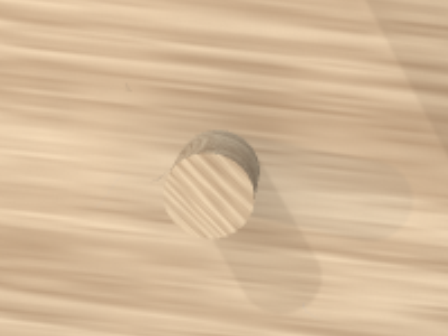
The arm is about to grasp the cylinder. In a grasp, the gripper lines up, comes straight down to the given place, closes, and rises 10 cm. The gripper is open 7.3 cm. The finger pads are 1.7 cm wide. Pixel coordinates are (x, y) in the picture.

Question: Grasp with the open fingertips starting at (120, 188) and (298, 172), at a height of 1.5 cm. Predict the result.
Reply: It's held firmly, and lifts cleanly.
